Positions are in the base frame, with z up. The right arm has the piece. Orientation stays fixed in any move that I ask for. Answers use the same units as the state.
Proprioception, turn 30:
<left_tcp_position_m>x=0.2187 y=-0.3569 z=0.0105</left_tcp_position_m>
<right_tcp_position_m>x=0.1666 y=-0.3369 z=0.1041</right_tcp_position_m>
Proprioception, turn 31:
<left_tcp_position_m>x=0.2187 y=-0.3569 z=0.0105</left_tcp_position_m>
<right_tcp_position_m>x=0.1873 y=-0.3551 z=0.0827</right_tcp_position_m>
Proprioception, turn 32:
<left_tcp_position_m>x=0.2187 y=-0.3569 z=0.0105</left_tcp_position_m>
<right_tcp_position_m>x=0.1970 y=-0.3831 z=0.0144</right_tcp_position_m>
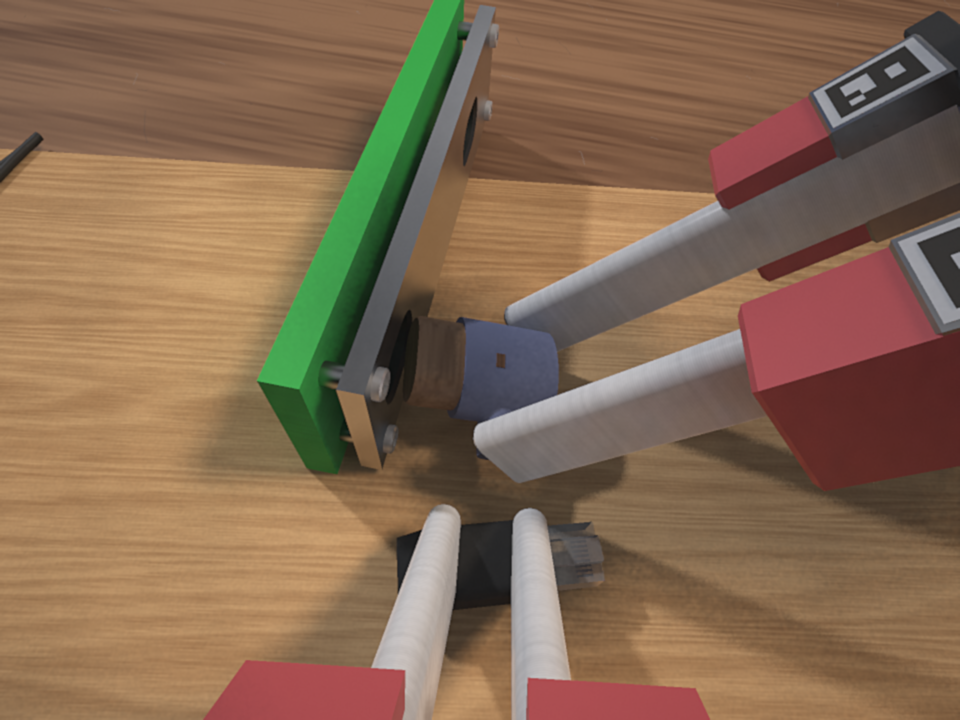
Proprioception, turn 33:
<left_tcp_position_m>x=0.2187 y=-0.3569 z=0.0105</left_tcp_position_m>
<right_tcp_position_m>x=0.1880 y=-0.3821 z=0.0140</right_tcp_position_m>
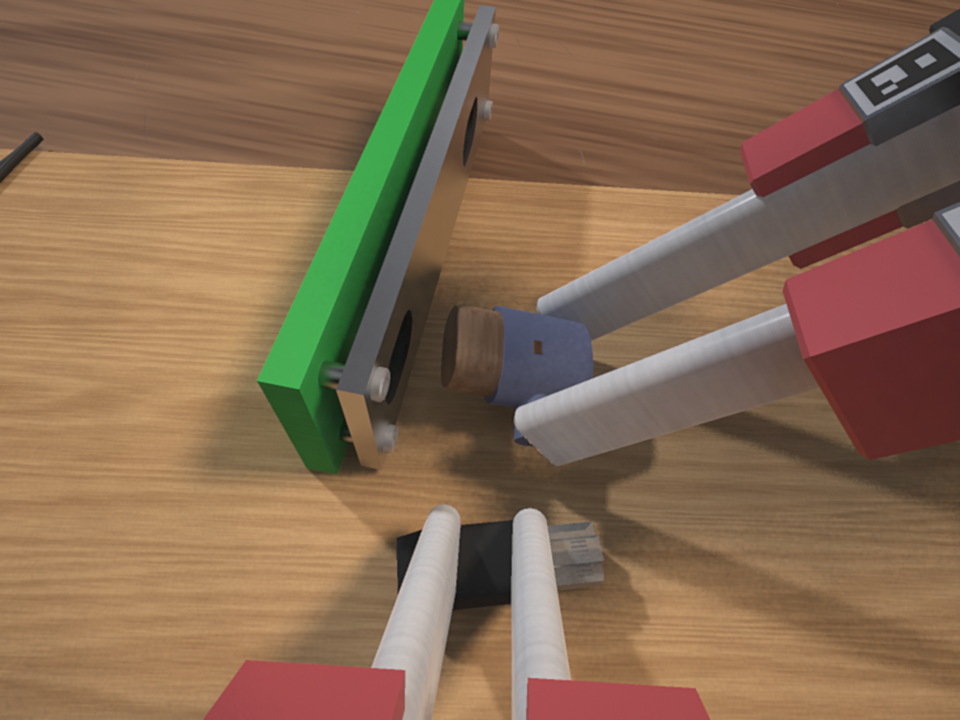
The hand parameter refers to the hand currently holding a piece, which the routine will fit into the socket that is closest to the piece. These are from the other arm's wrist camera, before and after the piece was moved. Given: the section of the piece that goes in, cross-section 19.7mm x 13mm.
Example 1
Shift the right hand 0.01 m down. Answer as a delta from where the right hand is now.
x=0.0000 y=0.0000 z=-0.0100
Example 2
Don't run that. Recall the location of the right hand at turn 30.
x=0.1666 y=-0.3369 z=0.1041
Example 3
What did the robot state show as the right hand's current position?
x=0.1880 y=-0.3821 z=0.0140
